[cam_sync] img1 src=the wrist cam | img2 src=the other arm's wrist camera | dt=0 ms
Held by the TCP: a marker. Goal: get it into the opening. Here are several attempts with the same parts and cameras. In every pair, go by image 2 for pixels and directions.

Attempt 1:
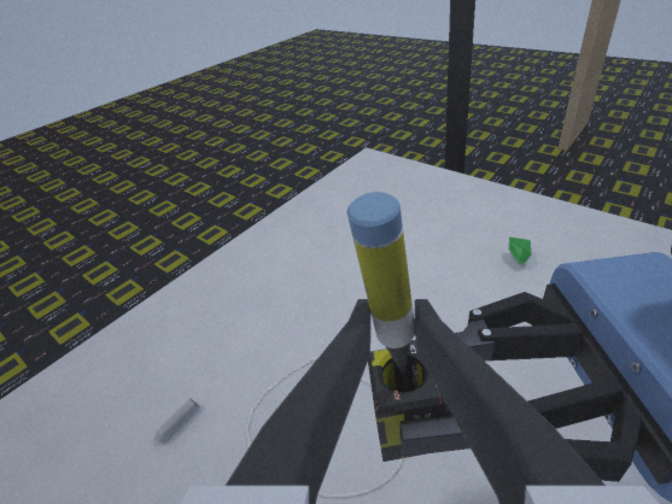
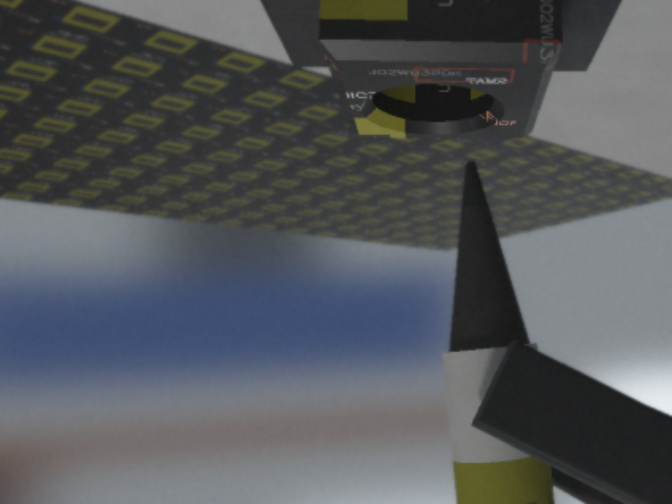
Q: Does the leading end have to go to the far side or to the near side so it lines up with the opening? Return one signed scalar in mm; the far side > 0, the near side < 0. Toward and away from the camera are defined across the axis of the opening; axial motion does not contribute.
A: -1
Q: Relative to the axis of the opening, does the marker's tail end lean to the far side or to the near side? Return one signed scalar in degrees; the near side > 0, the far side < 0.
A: -4

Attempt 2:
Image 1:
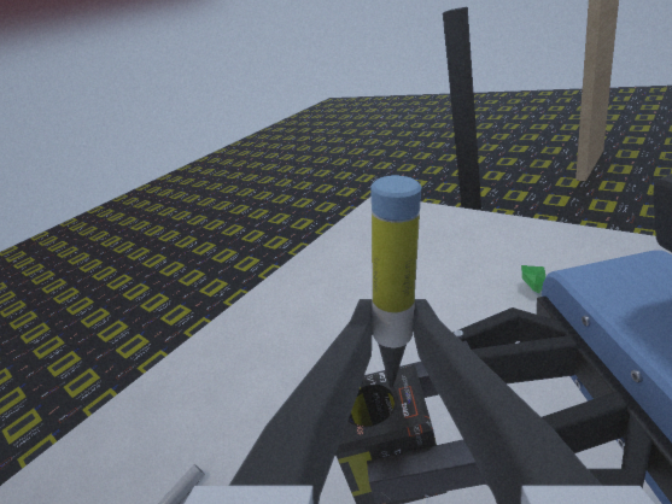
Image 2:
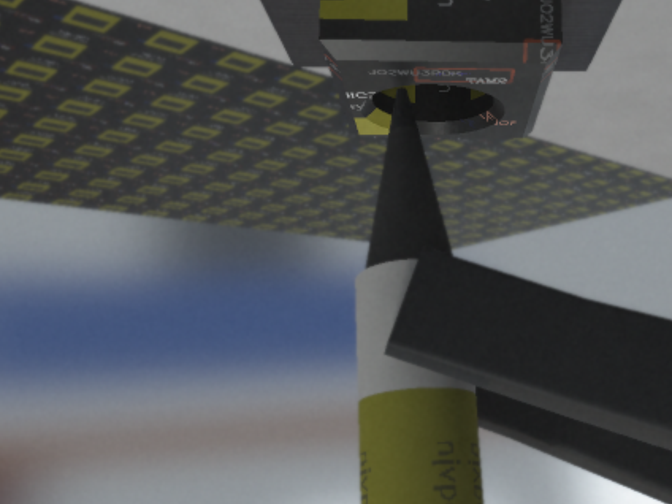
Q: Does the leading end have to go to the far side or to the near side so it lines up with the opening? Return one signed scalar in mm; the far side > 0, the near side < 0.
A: 10
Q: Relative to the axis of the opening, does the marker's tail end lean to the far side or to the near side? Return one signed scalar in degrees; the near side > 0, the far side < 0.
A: 11

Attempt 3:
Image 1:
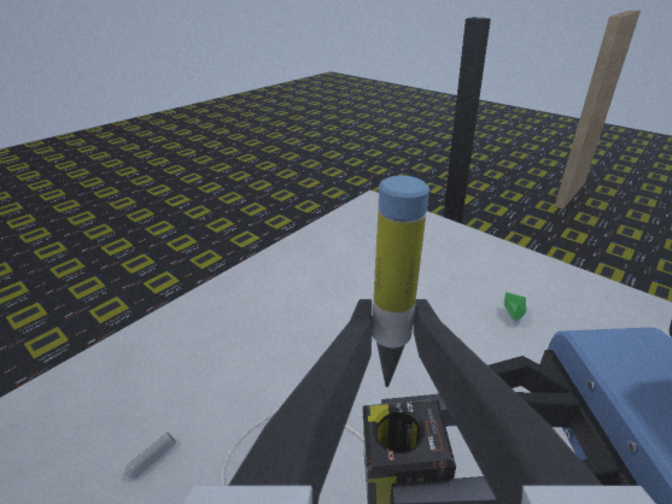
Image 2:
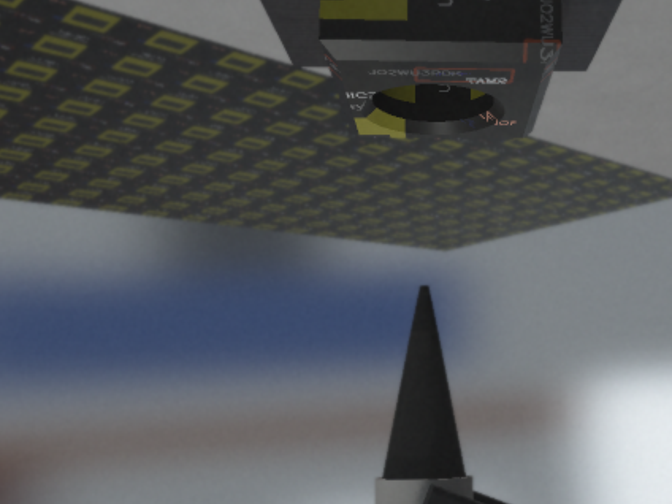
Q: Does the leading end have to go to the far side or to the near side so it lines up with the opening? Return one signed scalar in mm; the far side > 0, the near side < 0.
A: -6
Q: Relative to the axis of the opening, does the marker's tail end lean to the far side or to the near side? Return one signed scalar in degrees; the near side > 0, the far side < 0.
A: 3

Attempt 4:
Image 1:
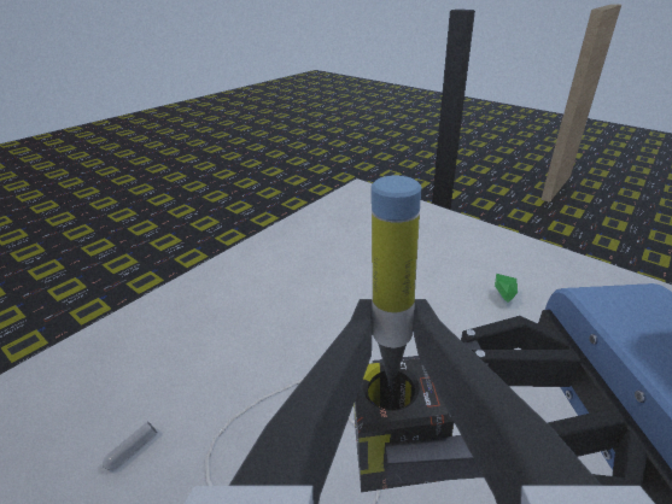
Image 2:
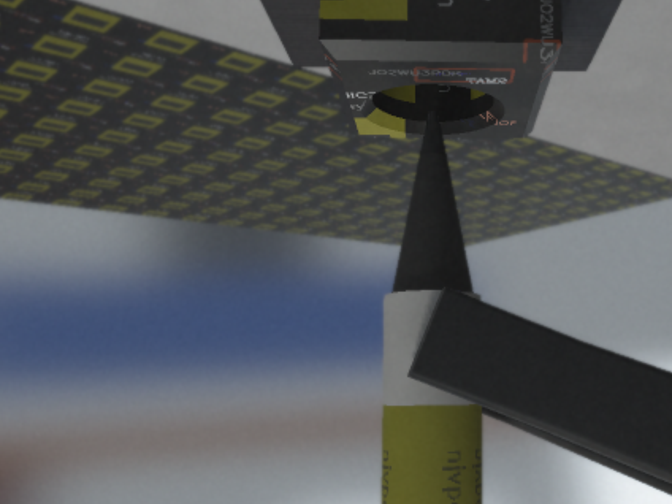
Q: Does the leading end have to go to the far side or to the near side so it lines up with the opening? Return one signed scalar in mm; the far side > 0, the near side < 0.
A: 0
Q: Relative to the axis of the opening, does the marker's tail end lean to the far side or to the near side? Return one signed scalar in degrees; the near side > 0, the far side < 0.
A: 0
